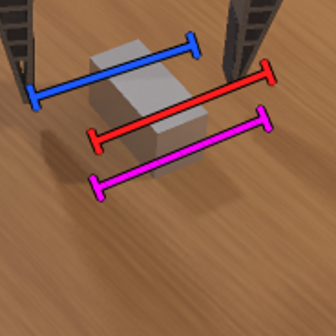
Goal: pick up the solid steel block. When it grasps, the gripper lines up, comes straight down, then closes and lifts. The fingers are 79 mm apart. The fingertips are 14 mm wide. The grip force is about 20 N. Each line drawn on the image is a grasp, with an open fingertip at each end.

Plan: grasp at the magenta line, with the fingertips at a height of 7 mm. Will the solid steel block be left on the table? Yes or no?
No
